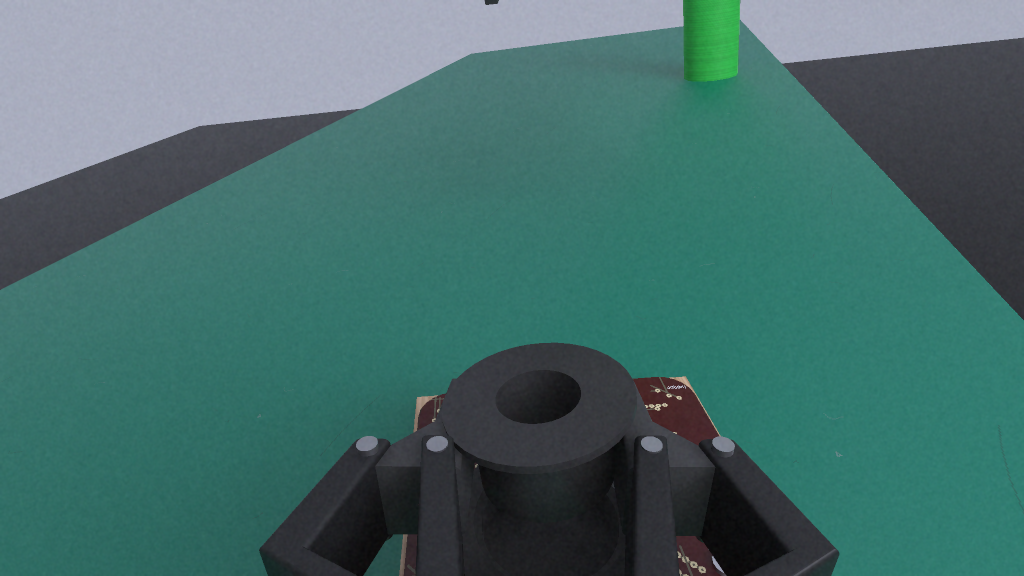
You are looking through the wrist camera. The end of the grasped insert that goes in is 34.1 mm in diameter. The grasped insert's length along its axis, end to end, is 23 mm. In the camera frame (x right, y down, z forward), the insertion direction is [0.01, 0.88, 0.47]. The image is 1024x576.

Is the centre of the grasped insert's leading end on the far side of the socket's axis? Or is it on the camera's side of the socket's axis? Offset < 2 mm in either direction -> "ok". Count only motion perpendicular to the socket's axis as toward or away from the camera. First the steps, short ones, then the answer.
Leading end at (547, 467), socket at (550, 515)
Gap along the axis ≈ 14.7 mm
Pushed straight in, it lands at (547, 507)
Its miss has a component of 8.4 px away from the camera
Scale that way ≈ 3.15 px/mm
Offset = 8.4 / 3.15 = 2.7 mm
Answer: far side
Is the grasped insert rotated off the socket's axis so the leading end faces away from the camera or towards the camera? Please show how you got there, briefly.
If it were straight, the grasped insert would be seen about 43° from end-on
It's seen about 46° from end-on
Its tail end leans 46 - 43 = 3° away from the camera, so its leading end points towards the camera
Answer: towards
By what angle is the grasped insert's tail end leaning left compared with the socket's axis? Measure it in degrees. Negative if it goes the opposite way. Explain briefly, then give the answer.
Leading end at (547, 467)
20 mm back along its center line: (539, 404)
If it were straight, that would be at (548, 406)
The difference has a component of 9.2 px left
At about 4.19 px/mm, that's 9.2 / 4.19 = 2.2 mm
Its tail end leans asin(2.2 / 20) = 6° that way, so its leading end points right
Answer: +6
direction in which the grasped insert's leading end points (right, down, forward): [0.12, 0.90, 0.43]
